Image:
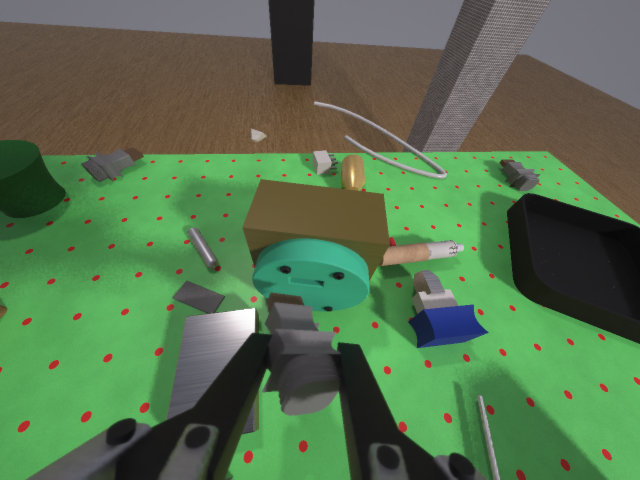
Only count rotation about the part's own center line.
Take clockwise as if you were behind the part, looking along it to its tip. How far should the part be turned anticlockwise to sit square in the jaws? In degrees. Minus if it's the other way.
+19
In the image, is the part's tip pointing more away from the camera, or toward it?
Away
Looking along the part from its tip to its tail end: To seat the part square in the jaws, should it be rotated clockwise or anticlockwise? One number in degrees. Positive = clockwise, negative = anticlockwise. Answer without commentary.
+19
